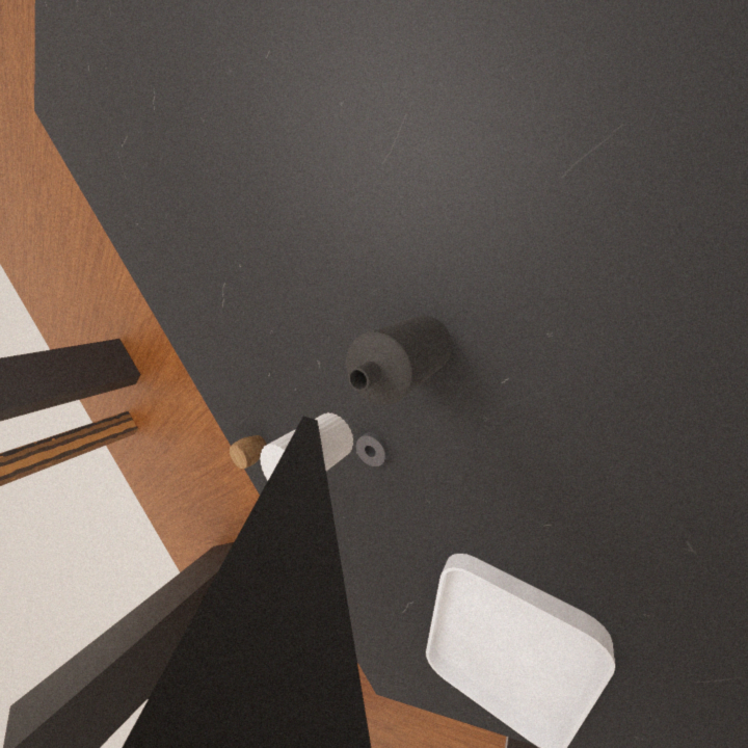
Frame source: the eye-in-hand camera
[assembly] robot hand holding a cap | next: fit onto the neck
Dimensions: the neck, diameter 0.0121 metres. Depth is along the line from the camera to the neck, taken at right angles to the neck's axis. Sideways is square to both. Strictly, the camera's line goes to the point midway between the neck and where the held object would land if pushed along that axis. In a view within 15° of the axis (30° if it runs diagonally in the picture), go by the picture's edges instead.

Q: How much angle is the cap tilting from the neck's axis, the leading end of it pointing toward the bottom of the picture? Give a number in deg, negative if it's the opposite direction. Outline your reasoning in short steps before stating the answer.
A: Leading end at (334, 434)
10 mm back along its center line: (316, 446)
If it were straight, that would be at (316, 447)
The difference has a component of 0.9 px toward the top of the picture
At about 2.82 px/mm, that's 0.9 / 2.82 = 0.3 mm
Its tail end leans asin(0.3 / 10) = 2° that way, so its leading end points toward the bottom of the picture
So: +2
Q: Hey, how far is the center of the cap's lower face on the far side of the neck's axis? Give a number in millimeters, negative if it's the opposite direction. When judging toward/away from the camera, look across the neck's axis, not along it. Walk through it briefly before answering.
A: Leading end at (334, 434), neck at (358, 379)
Gap along the axis ≈ 35.7 mm
Pushed straight on, it lands at (380, 401)
Its miss has a component of 7.8 px to the near side
Scale that way ≈ 1.64 px/mm
Offset = 7.8 / 1.64 = 4.8 mm
So: -4.8
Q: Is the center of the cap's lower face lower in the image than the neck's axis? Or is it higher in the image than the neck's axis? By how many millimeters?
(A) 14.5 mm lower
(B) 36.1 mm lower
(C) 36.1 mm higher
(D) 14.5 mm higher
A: A
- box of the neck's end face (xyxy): [348, 367, 368, 391]
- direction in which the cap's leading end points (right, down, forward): [0.54, -0.27, 0.80]
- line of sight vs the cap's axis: 47 degrees
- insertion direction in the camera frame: [0.53, -0.31, 0.79]
